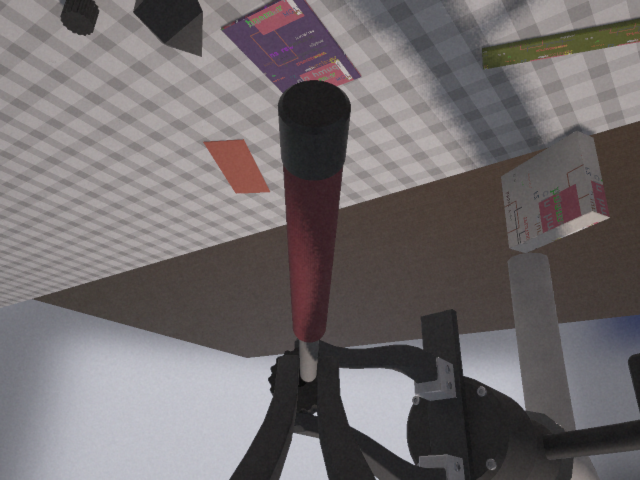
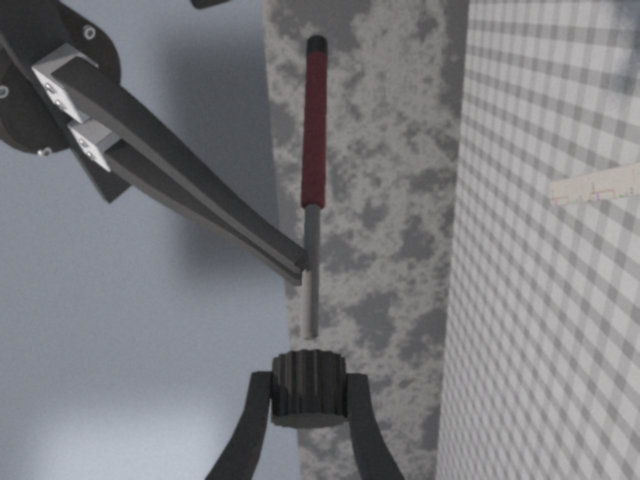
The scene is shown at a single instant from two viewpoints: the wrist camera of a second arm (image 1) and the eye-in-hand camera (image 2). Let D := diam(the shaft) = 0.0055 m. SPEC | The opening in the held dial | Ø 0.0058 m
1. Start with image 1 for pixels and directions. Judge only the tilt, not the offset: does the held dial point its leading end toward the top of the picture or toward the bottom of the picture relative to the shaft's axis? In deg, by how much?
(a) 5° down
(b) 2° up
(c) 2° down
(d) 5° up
c
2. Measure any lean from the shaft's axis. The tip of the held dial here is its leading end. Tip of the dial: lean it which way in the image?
Right
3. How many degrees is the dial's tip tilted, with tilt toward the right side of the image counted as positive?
-3°
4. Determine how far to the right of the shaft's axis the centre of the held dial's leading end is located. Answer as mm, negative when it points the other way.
-2.9
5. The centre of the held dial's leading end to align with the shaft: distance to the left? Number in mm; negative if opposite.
-2.9
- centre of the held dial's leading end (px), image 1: (299, 378)
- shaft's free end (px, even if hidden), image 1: (308, 374)
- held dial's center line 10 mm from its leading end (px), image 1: (301, 384)
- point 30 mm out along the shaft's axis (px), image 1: (307, 394)
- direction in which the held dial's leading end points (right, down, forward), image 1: [-0.03, -0.46, -0.89]
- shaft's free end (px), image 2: (309, 338)
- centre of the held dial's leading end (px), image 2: (308, 361)
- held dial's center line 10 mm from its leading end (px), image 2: (309, 394)
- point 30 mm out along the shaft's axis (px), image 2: (306, 445)
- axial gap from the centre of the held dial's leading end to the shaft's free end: 6.0 mm
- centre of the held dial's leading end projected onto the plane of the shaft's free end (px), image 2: (309, 341)
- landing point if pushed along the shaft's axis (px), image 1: (299, 373)
